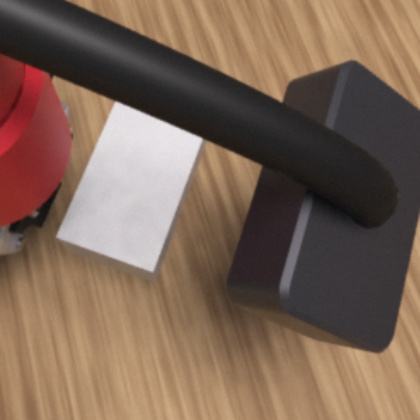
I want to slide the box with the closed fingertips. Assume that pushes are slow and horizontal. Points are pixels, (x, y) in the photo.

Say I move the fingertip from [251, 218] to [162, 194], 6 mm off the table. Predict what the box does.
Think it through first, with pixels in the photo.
In the photo, it goes mostly left.
The center of mass is at [139, 181]. Projected to the push's height, it's at [140, 186].
The push's line passes through the center of mass.
Pushing left, through the center of mass, slides it with almost no turn.
Answer: It slides along with almost no turn.
